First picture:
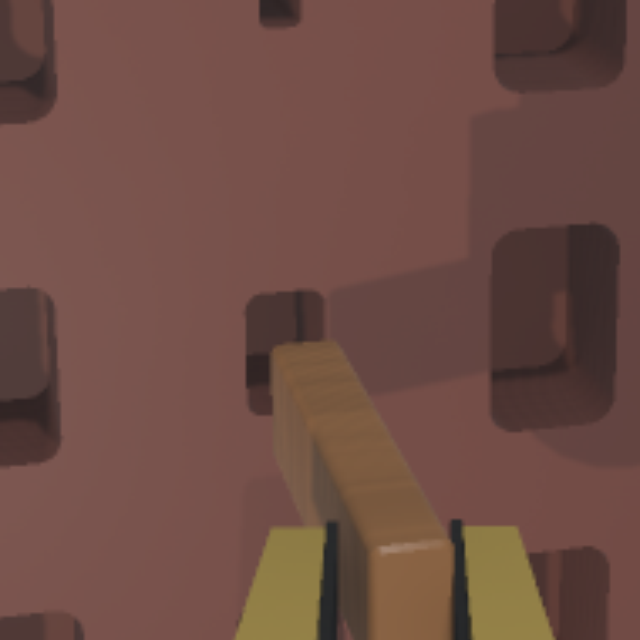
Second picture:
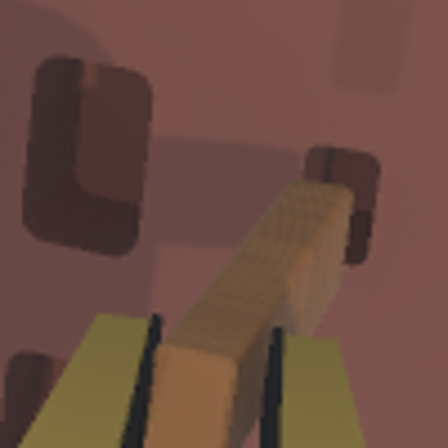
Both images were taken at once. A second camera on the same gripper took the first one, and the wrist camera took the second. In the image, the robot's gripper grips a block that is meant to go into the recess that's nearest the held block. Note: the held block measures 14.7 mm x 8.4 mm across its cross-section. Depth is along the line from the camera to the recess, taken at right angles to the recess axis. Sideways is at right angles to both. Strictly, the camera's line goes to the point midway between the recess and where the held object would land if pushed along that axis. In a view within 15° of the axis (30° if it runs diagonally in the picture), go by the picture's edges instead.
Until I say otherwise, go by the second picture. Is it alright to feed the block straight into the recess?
Yes. It's lined up and straight, so slide it straight in.
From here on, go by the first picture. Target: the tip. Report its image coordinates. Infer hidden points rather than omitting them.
[306, 398]
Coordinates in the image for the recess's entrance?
[286, 353]
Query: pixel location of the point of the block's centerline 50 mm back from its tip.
[404, 597]
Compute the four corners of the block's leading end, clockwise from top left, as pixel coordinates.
[274, 347], [335, 342], [336, 447], [276, 453]
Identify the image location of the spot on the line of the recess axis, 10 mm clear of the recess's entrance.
[301, 383]
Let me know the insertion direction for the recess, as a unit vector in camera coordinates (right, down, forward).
[-0.26, -0.26, 0.93]
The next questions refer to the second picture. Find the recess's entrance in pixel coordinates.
[336, 205]
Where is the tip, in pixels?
[314, 234]
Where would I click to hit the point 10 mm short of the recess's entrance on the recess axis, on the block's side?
[319, 231]
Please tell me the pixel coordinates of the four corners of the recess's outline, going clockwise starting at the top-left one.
[307, 142], [382, 154], [366, 268], [292, 255]
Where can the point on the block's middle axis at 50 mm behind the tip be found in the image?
[197, 402]
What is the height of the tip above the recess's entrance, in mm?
13.0 mm
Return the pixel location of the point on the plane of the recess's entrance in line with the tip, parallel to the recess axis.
[337, 201]
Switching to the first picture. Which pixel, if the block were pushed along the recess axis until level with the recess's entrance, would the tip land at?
[286, 358]
